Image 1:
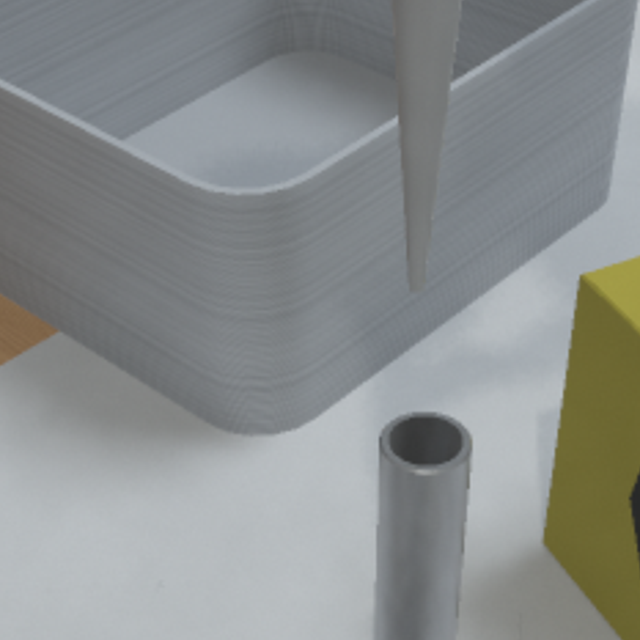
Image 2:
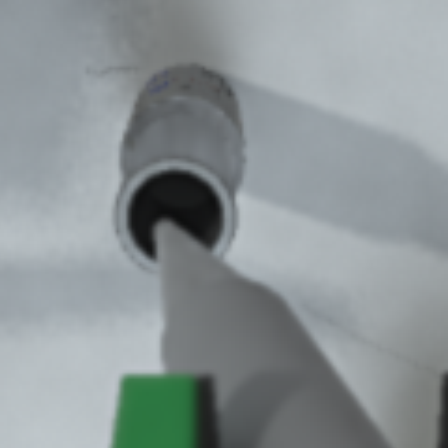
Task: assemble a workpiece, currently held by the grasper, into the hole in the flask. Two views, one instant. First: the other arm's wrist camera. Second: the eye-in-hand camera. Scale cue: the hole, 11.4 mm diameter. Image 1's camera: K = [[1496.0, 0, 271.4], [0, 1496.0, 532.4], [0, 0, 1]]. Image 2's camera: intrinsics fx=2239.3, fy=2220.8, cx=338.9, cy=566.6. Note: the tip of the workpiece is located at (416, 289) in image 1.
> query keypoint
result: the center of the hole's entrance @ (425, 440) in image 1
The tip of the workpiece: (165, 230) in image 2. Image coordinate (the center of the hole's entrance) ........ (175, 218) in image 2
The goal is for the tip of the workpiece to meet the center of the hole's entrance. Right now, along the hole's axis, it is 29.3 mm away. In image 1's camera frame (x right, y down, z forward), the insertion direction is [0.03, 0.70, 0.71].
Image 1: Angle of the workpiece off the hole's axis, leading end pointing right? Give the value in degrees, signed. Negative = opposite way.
1

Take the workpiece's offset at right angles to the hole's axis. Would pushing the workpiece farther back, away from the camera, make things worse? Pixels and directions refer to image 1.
No
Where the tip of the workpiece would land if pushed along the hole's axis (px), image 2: (170, 193)
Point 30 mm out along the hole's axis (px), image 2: (170, 258)

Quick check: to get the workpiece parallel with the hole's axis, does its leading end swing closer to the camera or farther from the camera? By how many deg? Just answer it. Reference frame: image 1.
7° farther

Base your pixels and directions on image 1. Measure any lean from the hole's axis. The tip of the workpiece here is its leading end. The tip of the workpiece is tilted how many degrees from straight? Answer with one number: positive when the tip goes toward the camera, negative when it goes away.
+7°

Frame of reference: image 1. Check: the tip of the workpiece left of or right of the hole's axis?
Left

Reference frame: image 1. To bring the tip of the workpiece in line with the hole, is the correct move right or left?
Right
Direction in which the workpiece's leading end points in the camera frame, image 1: [0.03, 0.78, 0.62]
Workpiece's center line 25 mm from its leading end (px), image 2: (192, 279)
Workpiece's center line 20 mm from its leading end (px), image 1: (421, 153)
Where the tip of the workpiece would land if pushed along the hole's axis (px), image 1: (409, 446)
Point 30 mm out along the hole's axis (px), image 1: (434, 279)

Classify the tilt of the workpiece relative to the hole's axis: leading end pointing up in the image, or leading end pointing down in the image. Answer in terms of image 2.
Up

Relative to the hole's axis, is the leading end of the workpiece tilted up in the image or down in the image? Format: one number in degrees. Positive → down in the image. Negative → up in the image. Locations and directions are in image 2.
-2
